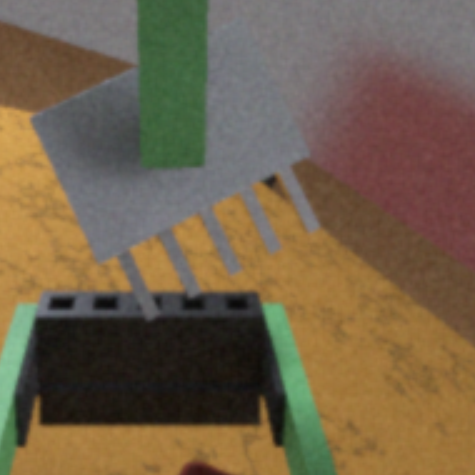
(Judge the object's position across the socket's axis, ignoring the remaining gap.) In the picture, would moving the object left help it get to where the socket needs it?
Yes
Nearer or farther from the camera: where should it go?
farther
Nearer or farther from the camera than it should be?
nearer
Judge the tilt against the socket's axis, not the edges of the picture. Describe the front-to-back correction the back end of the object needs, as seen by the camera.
Leaning toward the camera
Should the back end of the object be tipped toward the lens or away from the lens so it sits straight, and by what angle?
Toward the lens, 14.9°
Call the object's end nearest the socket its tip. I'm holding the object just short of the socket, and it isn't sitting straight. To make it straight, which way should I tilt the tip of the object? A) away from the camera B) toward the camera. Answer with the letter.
A
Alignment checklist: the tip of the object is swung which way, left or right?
right
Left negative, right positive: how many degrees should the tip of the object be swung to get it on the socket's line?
-27.1°
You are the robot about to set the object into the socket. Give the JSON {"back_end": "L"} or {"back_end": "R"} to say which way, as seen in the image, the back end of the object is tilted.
{"back_end": "L"}
